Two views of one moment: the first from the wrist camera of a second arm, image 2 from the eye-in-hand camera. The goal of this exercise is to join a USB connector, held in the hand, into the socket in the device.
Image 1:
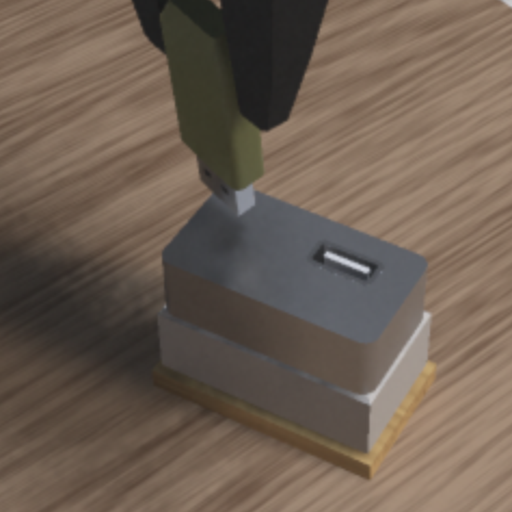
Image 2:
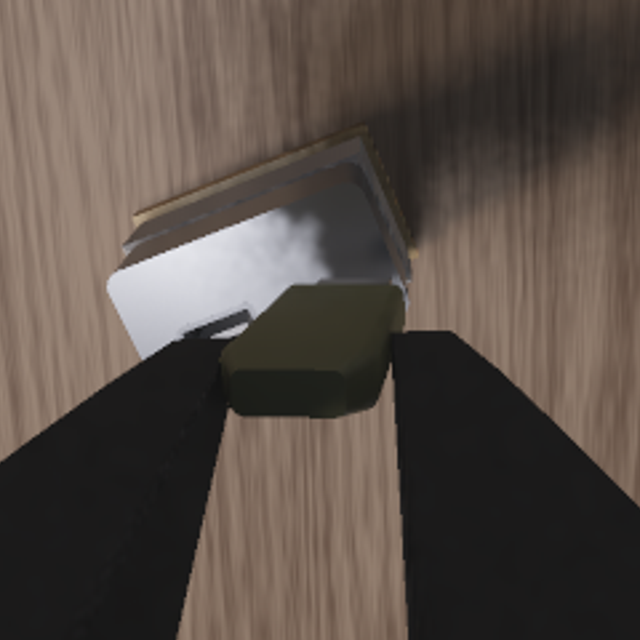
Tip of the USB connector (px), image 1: [227, 192]
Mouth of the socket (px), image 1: [344, 262]
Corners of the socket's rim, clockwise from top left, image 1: [322, 243], [379, 265], [367, 281], [310, 259]
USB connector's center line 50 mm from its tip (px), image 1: [203, 22]
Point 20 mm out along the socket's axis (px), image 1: [347, 187]
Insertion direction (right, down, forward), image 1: [-0.06, 0.71, 0.71]
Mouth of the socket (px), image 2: [220, 333]
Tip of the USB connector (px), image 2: [356, 291]
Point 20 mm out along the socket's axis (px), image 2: [200, 386]
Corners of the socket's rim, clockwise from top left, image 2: [181, 333], [247, 307], [259, 332], [193, 358]
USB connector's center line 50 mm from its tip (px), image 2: [293, 385]
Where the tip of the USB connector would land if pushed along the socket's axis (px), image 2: [356, 275]
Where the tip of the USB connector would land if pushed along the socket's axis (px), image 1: [228, 219]
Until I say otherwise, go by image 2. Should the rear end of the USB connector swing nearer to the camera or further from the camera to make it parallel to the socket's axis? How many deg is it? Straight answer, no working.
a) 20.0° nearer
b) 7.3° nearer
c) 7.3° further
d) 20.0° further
c
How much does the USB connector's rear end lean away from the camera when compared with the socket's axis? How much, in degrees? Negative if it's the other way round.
-7.3
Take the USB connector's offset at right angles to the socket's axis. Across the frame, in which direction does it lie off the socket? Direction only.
right
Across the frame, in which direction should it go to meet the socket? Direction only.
left
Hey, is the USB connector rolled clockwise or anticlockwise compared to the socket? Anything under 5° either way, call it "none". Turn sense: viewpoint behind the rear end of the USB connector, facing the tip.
Clockwise
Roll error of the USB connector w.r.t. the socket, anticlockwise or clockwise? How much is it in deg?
Clockwise, 20.2°
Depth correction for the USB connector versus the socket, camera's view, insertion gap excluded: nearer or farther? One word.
farther
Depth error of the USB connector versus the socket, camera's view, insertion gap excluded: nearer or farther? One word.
nearer
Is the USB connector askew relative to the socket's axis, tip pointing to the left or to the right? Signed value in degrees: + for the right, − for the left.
9.2
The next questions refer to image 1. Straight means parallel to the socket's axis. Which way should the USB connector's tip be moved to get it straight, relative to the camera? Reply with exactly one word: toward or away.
toward
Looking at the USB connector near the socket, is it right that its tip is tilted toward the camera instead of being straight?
No
